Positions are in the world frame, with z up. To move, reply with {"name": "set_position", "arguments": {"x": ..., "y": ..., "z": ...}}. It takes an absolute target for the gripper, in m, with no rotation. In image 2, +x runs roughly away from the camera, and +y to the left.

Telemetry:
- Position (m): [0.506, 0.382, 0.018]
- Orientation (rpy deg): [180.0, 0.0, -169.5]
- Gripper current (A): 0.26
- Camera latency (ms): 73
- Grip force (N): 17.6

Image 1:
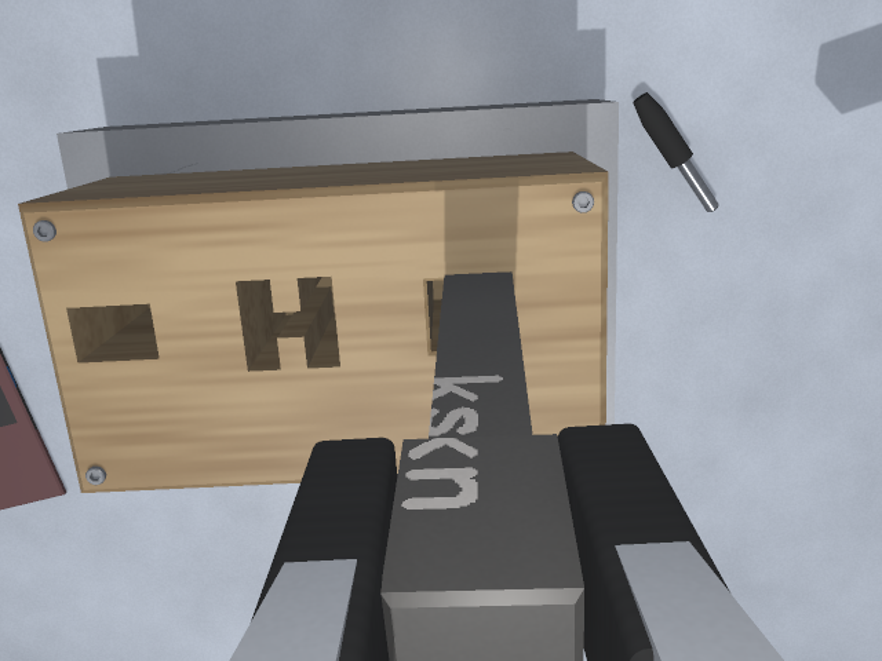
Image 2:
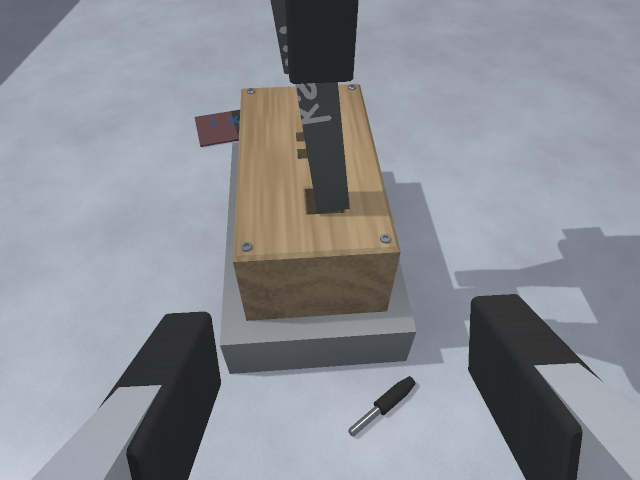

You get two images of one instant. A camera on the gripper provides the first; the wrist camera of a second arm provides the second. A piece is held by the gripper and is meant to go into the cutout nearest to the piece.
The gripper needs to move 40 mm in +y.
{"name": "set_position", "arguments": {"x": 0.506, "y": 0.422, "z": 0.018}}
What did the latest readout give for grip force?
17.6 N
